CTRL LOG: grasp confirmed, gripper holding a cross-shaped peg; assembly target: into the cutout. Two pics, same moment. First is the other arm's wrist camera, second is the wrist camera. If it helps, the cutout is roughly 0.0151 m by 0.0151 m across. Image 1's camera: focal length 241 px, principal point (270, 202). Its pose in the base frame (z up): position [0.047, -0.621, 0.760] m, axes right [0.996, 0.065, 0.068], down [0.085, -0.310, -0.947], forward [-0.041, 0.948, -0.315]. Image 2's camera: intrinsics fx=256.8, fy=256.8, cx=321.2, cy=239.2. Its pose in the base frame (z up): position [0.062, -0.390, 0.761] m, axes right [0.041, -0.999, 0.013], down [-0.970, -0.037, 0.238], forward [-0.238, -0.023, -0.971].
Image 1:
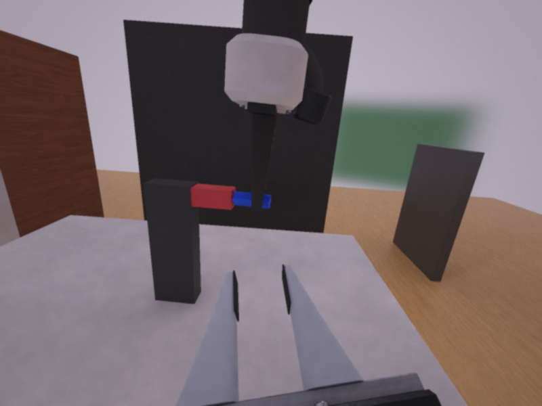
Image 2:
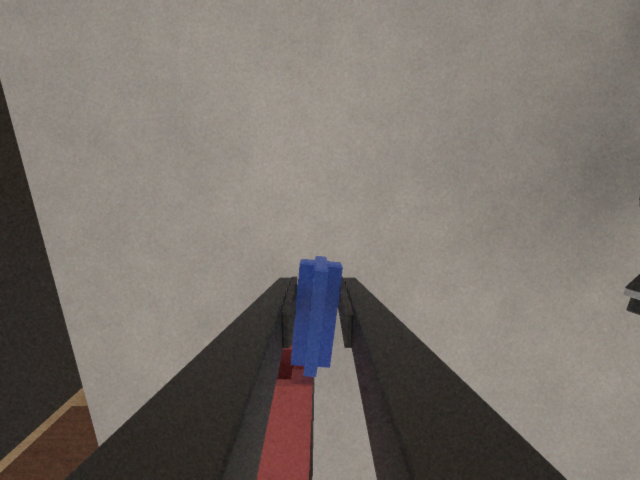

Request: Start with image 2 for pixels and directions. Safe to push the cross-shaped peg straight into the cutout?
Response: Not yet. Tilt the cross-shaped peg's back end 4 degrees left, pivoting on its tip. Move the cross-shaped peg 8.9 mm left and 3.7 mm away from the camera. Then guide it straight in.
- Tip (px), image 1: (234, 198)
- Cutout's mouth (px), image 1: (233, 198)
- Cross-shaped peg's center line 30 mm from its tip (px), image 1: (263, 201)
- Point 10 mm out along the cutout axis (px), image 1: (242, 198)
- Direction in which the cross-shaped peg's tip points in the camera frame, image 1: [-0.99, -0.11, 0.10]
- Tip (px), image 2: (310, 363)
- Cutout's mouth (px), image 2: (285, 362)
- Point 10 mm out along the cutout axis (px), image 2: (285, 338)
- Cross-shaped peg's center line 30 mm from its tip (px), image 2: (319, 282)
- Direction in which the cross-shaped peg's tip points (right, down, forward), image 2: [-0.10, 0.97, 0.23]
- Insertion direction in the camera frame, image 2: [-0.04, 0.97, 0.24]
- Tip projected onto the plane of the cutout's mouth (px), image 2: (310, 369)
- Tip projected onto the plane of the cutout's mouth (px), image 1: (231, 197)
